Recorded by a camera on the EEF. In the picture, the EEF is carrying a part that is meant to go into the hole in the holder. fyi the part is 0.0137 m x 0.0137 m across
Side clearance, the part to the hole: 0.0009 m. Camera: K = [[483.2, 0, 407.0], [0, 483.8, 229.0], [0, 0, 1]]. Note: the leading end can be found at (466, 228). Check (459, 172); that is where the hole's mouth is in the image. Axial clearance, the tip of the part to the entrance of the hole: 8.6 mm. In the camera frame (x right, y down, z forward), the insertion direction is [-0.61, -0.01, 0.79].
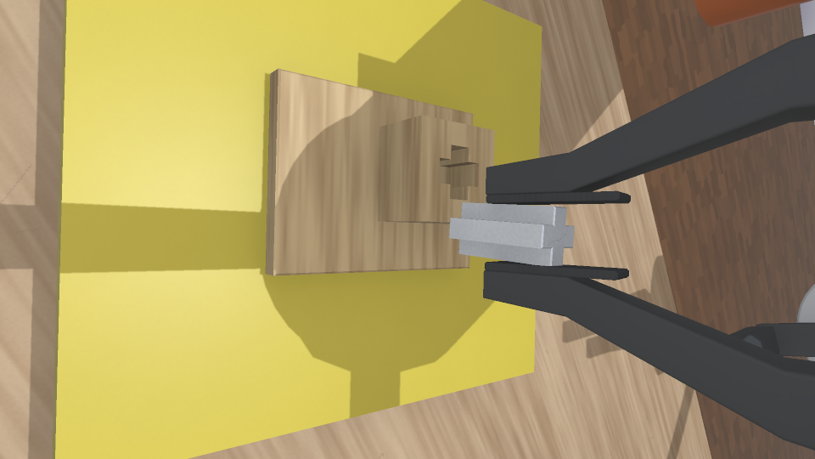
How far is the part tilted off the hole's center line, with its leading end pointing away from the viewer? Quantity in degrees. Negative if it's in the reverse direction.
-5

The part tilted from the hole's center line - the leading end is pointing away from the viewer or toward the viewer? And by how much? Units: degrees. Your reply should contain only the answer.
toward, 5°

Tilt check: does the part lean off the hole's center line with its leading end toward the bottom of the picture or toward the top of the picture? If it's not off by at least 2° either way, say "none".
up

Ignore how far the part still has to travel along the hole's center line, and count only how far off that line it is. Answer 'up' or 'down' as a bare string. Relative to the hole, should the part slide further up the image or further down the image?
up

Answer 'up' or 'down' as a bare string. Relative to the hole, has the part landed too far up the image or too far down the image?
down

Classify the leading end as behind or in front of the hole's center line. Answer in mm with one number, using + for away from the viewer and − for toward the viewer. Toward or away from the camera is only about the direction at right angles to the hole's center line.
-6.8

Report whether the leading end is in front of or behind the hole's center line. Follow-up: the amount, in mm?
in front, 6.8 mm

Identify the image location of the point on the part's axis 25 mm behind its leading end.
(548, 235)

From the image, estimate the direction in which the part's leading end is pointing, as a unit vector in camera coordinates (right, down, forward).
[-0.67, -0.07, 0.74]

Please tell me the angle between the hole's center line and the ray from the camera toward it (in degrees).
44°

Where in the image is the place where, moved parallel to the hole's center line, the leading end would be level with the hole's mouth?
(444, 227)
